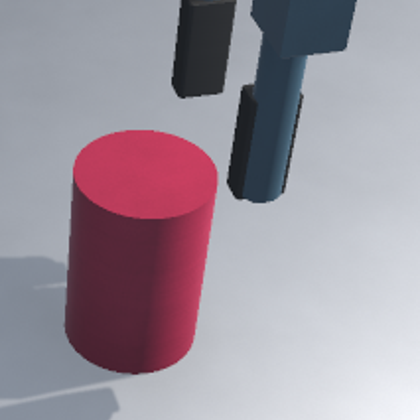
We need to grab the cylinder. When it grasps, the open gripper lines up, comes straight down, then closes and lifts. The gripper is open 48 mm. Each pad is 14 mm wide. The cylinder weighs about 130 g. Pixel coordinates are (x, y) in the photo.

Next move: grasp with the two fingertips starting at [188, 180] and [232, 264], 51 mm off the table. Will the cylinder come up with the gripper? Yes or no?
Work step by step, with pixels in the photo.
Way in: clear.
The fingers overlap it by 24 mm from their tips.
They meet a corner or a slope.
That's too steep for friction to hold.
Answer: No
